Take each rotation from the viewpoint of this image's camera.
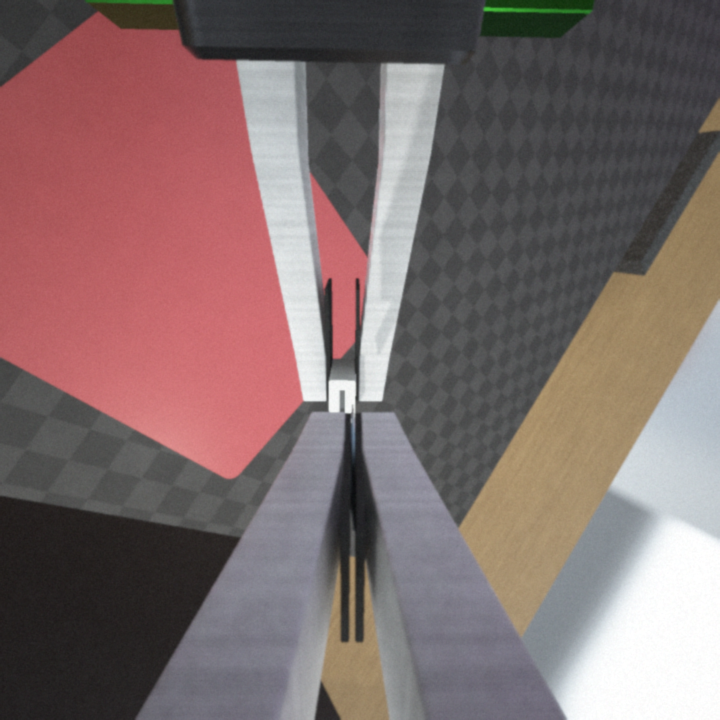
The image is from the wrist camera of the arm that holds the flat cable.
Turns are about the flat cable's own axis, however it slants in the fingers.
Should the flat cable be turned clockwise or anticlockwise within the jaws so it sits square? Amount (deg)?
6° clockwise
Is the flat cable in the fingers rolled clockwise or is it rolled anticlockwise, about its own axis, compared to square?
anticlockwise
